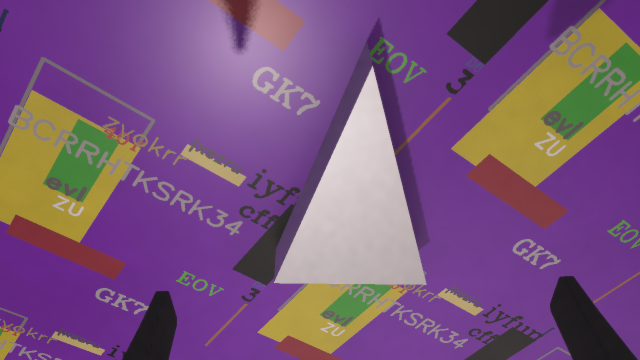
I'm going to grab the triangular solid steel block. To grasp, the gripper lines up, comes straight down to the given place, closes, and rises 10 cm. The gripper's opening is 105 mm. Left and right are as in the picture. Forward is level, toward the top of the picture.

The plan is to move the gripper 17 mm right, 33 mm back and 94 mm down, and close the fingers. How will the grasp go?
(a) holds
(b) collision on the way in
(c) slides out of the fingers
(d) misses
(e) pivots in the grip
a

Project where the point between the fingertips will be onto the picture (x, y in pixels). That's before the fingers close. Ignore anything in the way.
(379, 187)

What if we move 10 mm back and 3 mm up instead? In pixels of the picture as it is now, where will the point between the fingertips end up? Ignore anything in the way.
(362, 329)

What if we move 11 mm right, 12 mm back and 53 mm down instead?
(380, 209)
